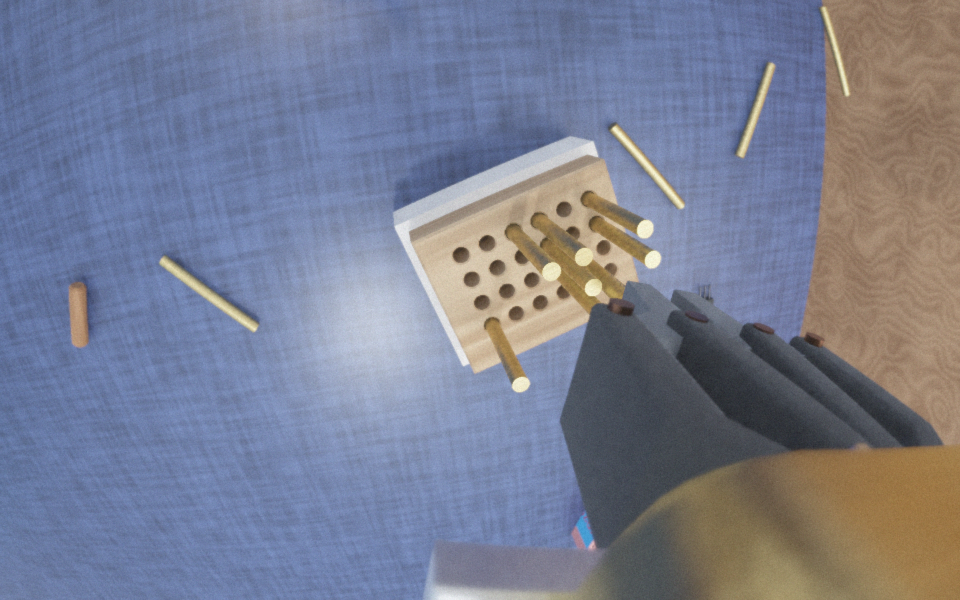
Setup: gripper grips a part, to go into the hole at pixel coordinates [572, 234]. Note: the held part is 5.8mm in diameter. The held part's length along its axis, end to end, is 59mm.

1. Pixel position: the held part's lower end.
(607, 283)
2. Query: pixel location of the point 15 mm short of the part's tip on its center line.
(620, 295)
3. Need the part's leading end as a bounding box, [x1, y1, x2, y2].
[598, 274, 615, 291]
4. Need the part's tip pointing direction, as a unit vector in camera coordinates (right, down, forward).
[0.00, -0.28, 0.96]
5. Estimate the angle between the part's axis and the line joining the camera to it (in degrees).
21°
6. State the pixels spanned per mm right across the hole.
2.3
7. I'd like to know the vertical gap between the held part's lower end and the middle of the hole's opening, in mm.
39.6 mm
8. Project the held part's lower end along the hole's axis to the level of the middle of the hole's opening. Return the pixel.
(566, 247)
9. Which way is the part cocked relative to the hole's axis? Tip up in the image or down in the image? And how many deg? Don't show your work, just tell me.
down, 7°
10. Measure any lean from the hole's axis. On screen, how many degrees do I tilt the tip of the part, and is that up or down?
7°, up
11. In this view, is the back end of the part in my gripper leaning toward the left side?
Yes
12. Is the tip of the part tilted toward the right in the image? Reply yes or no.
yes
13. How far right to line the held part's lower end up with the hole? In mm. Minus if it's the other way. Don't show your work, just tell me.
2.5
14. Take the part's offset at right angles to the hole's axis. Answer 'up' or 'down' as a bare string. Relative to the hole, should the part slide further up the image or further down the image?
up
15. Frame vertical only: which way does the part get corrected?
Toward the top
